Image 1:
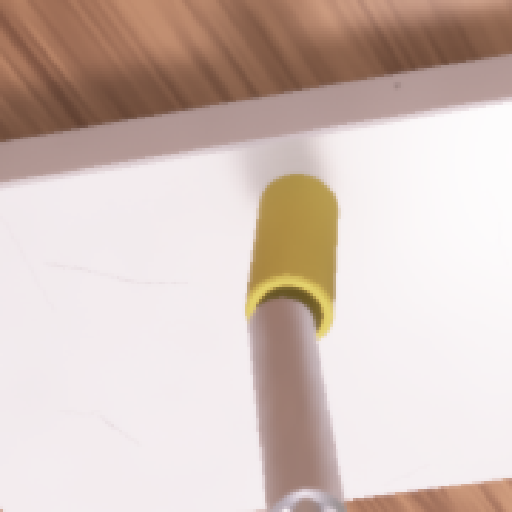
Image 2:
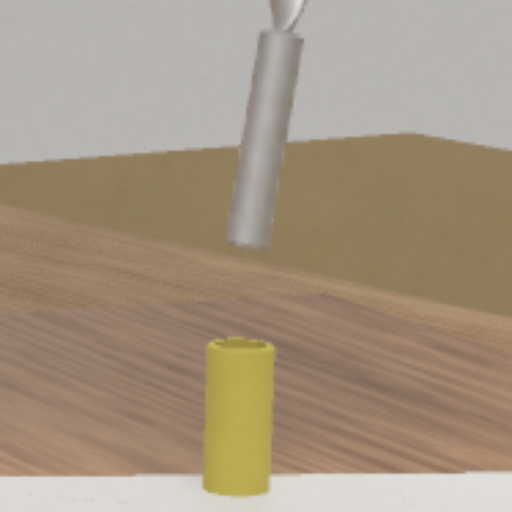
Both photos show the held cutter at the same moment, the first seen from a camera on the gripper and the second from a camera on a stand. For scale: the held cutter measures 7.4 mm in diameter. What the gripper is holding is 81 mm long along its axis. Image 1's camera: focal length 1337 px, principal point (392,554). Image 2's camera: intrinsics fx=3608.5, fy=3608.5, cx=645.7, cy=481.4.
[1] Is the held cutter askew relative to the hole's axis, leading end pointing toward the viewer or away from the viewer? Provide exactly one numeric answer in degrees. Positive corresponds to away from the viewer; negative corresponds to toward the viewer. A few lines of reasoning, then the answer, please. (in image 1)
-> If it were straight, the held cutter would be seen about 36° from end-on
It's seen about 30° from end-on
Its back end leans 36 - 30 = 6° toward the viewer, so its leading end points away from the viewer
=> 6
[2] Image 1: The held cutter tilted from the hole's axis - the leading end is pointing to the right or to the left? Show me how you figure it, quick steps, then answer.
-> Leading end at (280,324)
30 mm back along its center line: (302,486)
If it were straight, that would be at (262,509)
The difference has a component of 38.0 px to the right
At about 10.61 px/mm, that's 38.0 / 10.61 = 3.6 mm
Its back end leans asin(3.6 / 30) = 7° that way, so its leading end points to the left
=> left
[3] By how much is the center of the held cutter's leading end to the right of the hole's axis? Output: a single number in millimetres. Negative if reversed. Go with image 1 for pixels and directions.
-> -0.9
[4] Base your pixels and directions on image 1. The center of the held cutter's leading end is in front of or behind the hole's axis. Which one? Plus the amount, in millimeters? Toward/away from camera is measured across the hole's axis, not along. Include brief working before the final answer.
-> Image 1: leading end at (280,324), hole at (289,314)
Image 2: leading end at (246,246), hole at (241,344)
Let g be the gap along the axis, d the offset away from image 1's camera, and s the offset to the right in image 1
s ≈ -0.9 mm
In image 1 it looks 1.1 mm out along the axis: 0.58 g + 0.82 d = 1.1
In image 2 it looks 16.3 mm out along the axis: 0.98 g - 0.19 d - 0.02 s = 16.3
Solving: g = 14.8 mm, d = -9.2 mm
=> in front, 9.2 mm
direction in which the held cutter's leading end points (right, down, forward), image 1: [-0.13, -0.64, 0.76]
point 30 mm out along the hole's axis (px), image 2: (247,163)
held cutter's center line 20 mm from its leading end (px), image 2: (266,127)
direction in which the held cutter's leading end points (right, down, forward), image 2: [-0.18, 0.98, 0.11]
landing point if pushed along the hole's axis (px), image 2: (243,334)
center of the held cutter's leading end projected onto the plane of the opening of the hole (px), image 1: (288,250)
